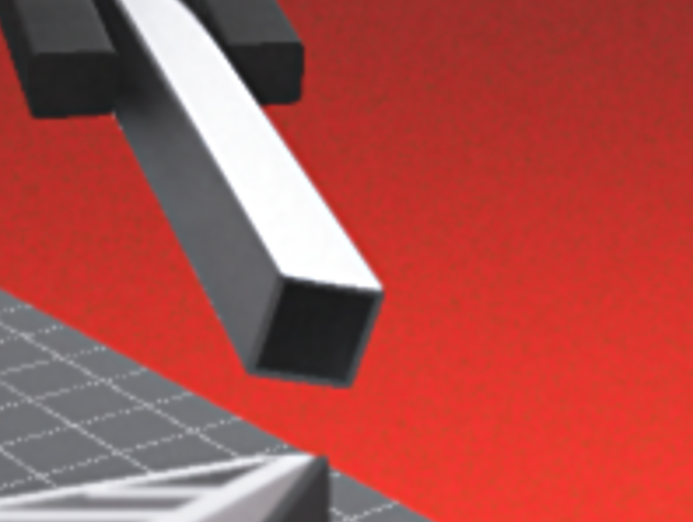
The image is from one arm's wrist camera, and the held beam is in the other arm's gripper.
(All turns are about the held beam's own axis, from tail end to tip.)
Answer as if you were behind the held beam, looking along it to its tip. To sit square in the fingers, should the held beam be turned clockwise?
yes
